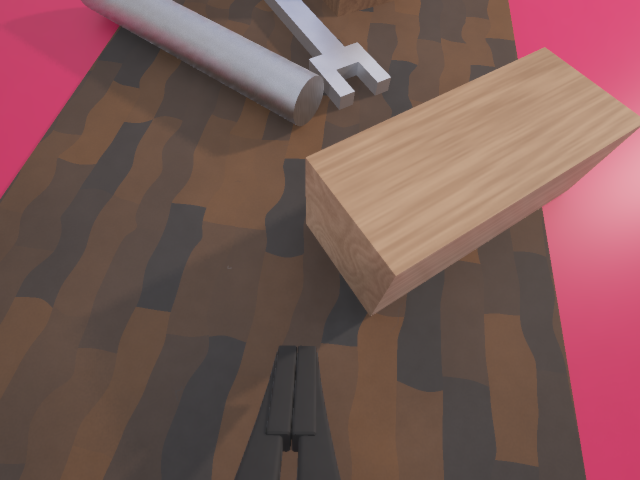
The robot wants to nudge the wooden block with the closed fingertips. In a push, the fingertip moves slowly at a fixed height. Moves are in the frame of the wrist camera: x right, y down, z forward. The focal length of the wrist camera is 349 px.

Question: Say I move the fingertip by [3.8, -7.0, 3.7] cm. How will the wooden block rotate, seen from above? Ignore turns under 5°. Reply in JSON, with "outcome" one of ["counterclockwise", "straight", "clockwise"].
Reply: {"outcome": "clockwise"}
